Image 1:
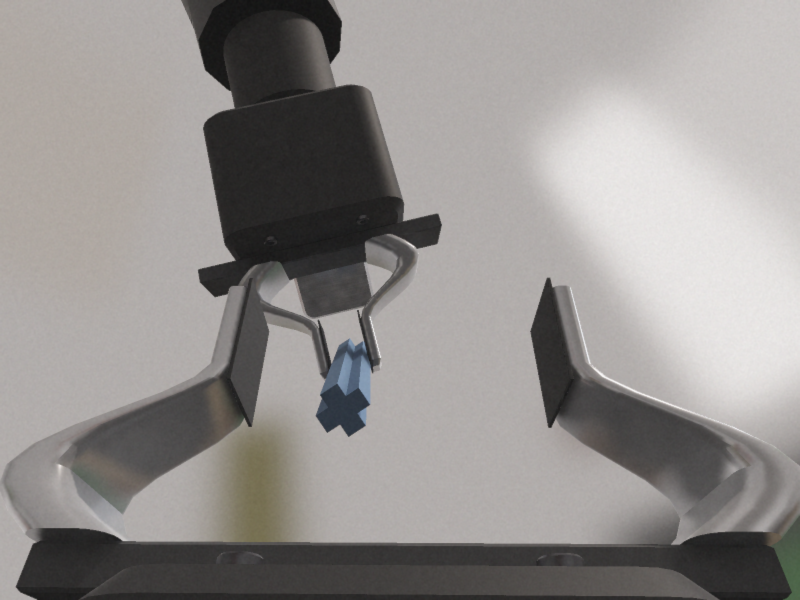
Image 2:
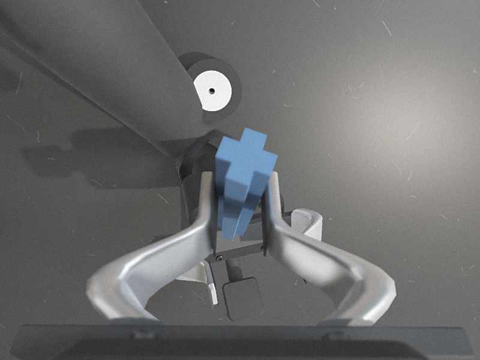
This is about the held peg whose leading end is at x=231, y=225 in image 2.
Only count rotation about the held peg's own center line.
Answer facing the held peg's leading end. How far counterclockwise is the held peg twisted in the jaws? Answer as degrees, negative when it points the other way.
20
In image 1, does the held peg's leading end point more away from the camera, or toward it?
toward
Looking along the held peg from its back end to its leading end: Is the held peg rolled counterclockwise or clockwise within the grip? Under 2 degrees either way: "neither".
clockwise
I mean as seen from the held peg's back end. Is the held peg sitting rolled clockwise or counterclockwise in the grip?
clockwise
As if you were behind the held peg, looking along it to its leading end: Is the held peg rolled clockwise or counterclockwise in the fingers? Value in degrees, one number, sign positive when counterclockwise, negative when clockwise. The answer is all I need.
-20
